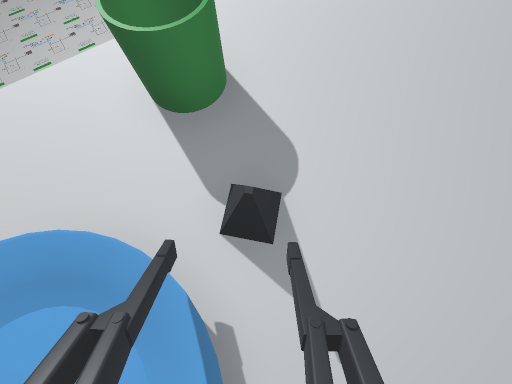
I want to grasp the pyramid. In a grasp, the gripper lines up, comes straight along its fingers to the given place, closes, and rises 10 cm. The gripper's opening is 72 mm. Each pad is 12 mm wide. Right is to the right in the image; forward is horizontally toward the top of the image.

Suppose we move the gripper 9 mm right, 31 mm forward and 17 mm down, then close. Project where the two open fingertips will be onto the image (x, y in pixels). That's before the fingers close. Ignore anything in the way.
[199, 208] and [293, 210]

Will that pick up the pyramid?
Yes.
